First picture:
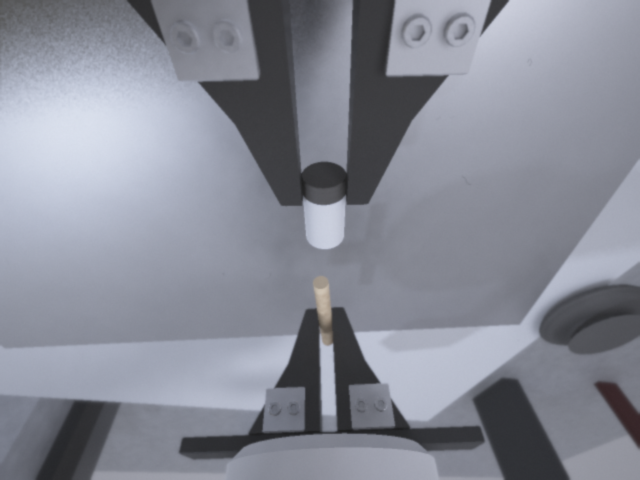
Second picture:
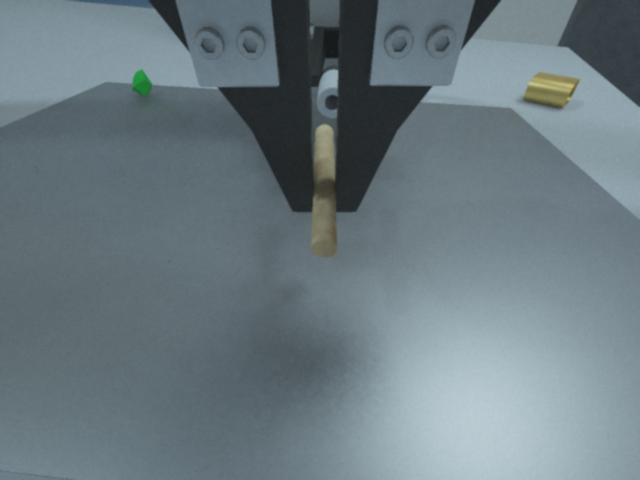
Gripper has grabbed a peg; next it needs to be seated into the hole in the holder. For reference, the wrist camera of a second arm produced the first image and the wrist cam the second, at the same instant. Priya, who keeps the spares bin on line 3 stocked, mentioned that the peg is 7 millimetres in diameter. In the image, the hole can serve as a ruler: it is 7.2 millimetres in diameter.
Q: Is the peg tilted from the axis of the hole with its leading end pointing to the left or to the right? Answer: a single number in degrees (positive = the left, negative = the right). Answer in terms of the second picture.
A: 2.7
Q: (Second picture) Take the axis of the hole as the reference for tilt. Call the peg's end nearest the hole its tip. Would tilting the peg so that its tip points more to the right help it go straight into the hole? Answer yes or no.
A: yes
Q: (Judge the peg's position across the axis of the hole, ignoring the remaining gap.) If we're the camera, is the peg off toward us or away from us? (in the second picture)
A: toward us
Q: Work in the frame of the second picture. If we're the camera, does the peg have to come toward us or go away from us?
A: away from us
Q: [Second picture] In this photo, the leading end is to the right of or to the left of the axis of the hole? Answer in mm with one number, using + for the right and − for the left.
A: -2.3
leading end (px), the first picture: (320, 282)
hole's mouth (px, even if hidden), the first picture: (325, 235)
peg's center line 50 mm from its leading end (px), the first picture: (326, 331)
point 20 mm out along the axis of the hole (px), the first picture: (325, 267)
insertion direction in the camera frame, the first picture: [-0.02, -0.67, -0.74]
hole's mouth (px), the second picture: (332, 103)
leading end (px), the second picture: (324, 132)
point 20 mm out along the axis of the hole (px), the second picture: (330, 124)
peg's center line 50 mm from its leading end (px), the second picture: (324, 220)
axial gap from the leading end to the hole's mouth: 29.7 mm
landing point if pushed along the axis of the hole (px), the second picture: (327, 100)
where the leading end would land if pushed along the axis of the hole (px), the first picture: (319, 237)
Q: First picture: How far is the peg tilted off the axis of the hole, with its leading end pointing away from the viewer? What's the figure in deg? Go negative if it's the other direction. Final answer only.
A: -0.6
